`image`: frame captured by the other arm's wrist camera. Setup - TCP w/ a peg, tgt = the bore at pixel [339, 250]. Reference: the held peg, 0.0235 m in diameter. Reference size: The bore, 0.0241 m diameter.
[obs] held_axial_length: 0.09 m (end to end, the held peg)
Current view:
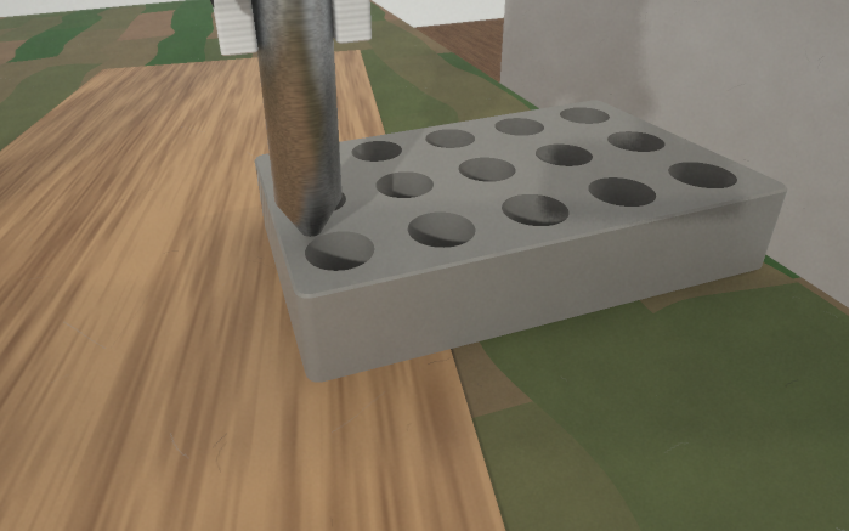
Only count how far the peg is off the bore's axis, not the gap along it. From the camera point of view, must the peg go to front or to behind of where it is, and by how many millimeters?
To front, 11 mm
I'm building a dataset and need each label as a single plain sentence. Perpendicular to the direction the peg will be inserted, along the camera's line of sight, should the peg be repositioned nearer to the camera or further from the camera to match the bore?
It should be repositioned nearer to the camera.
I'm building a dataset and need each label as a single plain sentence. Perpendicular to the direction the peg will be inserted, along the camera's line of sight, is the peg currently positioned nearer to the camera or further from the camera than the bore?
It is positioned further from the camera.
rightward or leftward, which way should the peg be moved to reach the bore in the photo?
rightward
